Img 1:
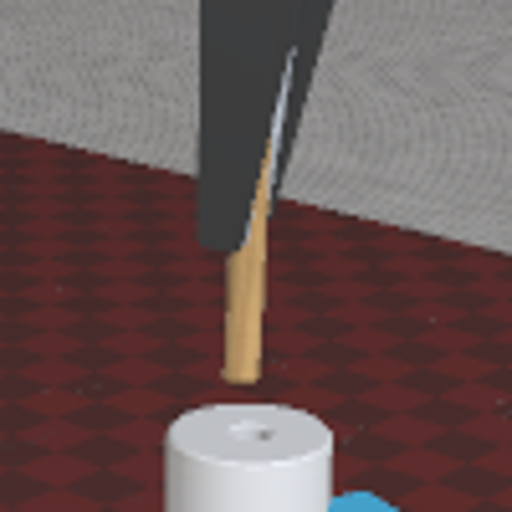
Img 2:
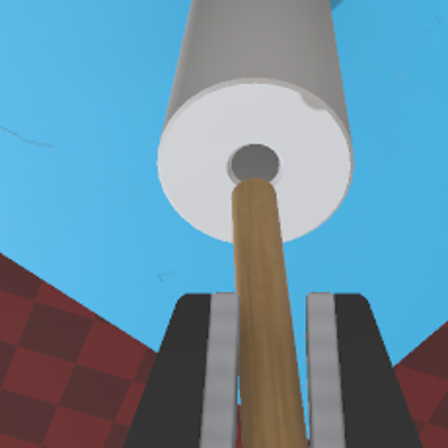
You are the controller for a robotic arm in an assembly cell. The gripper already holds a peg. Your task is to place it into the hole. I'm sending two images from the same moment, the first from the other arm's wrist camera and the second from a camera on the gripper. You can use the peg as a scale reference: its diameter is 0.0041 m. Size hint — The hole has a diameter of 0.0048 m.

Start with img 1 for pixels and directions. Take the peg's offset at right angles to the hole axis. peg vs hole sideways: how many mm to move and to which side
1 mm, right
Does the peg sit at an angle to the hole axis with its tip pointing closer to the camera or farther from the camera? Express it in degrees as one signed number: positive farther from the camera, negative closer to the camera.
-4
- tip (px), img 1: [241, 377]
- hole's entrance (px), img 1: [249, 432]
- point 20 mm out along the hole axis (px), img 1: [255, 269]
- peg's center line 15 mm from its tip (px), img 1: [247, 251]
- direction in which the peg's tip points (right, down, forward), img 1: [-0.02, 0.92, 0.39]
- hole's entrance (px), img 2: [255, 167]
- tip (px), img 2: [253, 197]
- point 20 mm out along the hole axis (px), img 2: [250, 314]
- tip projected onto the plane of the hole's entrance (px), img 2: [255, 156]
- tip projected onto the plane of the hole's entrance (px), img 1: [239, 430]
